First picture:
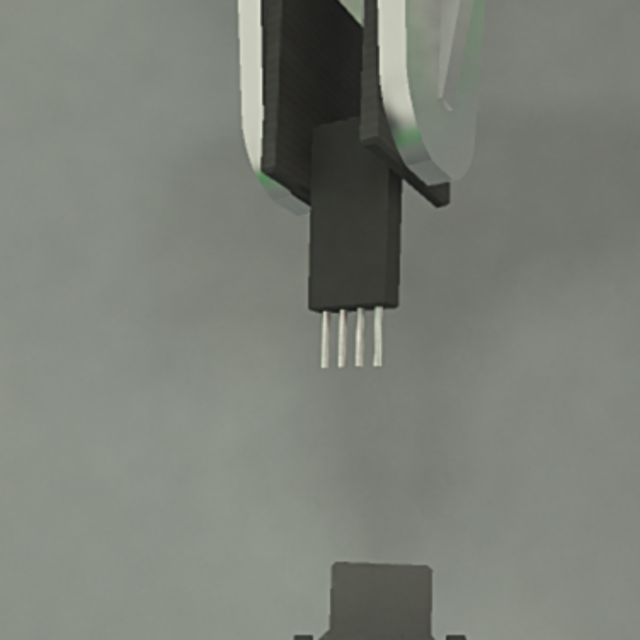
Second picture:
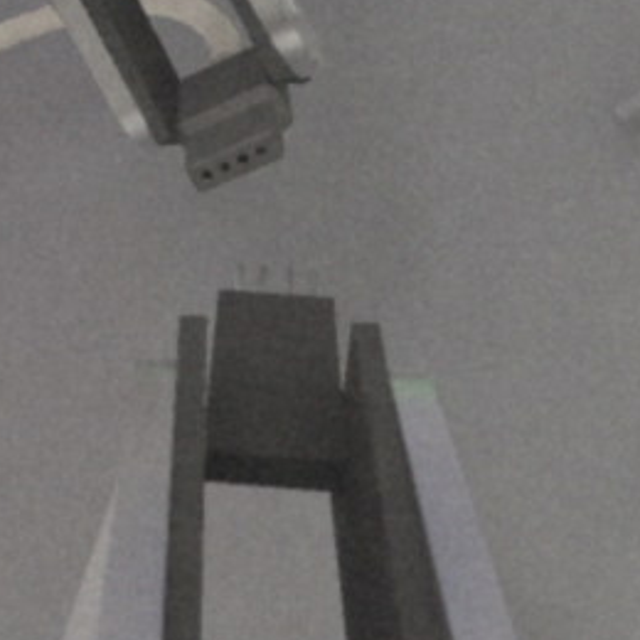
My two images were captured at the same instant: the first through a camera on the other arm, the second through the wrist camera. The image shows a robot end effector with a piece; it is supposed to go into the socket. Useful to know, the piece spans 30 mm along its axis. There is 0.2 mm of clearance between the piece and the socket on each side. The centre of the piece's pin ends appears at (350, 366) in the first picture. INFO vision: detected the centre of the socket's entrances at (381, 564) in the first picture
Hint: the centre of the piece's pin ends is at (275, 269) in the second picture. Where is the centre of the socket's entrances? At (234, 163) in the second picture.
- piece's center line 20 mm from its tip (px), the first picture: (355, 206)
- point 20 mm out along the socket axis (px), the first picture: (386, 401)
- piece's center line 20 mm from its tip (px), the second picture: (273, 388)
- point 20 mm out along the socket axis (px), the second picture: (236, 260)
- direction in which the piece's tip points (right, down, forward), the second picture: [0.07, -0.35, 0.93]
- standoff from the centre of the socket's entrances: 24.3 mm
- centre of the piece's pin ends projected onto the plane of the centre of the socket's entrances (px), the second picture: (266, 149)
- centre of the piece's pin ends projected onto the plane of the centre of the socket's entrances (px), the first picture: (344, 562)

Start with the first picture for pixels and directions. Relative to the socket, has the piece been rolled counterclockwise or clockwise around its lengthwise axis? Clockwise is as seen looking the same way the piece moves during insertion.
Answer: clockwise

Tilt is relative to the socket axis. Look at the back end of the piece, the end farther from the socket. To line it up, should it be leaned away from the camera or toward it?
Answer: Away

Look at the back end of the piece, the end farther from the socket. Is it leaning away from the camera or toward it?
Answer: Toward it

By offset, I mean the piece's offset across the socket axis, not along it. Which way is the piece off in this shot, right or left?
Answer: It's off to the left.

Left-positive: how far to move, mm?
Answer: -4.5 mm
